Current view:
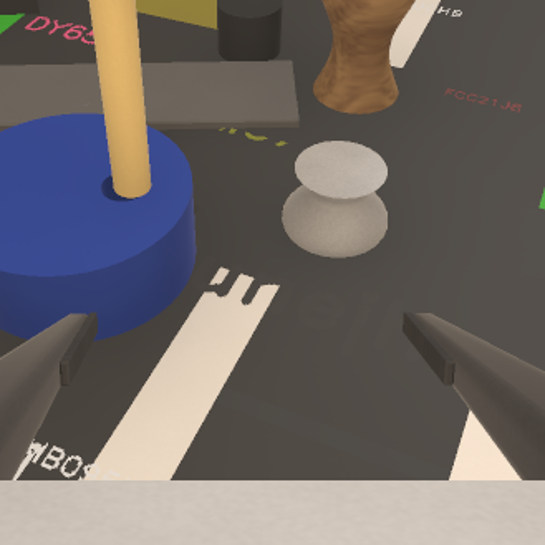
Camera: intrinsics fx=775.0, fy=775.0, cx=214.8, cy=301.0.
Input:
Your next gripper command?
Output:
Shift the held round peg 0.0022 m left. Then slide it straight in.
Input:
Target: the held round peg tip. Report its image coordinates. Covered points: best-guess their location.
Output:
(132, 185)
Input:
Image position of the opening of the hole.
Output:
(124, 186)
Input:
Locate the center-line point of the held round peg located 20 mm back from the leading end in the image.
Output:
(125, 122)
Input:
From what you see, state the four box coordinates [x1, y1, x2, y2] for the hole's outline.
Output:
[100, 171, 147, 201]
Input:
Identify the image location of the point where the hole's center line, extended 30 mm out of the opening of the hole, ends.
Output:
(110, 86)
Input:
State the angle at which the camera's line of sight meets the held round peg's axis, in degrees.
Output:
51 deg
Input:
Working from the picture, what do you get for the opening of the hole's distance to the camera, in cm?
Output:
20.9 cm
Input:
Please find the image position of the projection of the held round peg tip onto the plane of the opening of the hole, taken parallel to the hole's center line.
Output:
(132, 186)
